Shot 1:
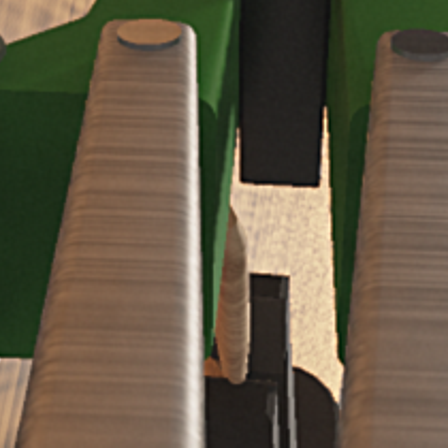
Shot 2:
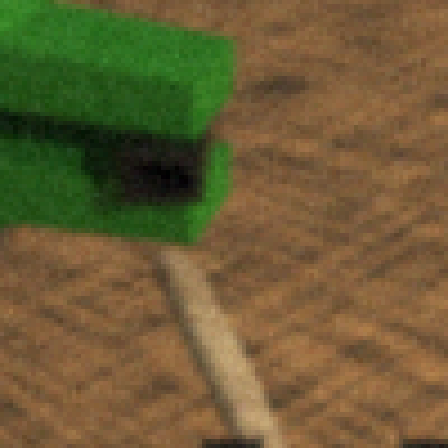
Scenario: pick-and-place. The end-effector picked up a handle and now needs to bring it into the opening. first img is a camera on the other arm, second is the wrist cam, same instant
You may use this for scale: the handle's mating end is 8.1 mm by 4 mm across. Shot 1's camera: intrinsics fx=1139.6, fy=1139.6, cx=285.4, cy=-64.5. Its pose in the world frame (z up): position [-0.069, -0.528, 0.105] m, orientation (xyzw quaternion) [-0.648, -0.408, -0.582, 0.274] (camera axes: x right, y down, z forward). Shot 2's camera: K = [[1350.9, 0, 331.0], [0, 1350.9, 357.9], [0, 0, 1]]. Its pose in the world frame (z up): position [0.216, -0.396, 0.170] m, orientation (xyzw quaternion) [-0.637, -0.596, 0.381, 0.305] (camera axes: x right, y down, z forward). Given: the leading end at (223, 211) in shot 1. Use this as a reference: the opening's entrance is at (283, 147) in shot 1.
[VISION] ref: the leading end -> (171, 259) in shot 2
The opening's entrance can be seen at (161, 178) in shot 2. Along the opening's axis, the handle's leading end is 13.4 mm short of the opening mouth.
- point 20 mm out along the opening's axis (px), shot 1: (279, 270)
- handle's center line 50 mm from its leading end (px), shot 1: (232, 353)
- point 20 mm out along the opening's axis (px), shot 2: (146, 237)
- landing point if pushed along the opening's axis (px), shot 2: (179, 219)
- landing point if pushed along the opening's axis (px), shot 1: (222, 127)
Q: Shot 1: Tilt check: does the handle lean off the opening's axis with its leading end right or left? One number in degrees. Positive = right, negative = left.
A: -0.7
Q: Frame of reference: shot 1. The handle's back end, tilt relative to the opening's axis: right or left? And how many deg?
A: right, 0.7°
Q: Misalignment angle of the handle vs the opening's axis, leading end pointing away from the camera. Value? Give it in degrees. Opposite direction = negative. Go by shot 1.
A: -18.7
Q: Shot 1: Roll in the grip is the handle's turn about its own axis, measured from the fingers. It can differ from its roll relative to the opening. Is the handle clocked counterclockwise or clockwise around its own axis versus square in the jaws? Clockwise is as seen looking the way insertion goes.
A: clockwise
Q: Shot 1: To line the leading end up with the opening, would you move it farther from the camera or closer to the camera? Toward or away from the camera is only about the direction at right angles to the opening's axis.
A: closer
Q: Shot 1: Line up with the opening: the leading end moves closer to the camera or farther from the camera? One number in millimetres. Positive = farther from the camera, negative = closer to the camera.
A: -3.3
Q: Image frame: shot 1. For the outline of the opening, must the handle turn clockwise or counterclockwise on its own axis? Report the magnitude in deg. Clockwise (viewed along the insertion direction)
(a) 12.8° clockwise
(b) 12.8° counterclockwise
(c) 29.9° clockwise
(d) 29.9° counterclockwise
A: d
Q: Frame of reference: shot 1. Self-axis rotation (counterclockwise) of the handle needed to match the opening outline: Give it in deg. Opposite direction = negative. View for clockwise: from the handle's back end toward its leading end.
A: +29.9
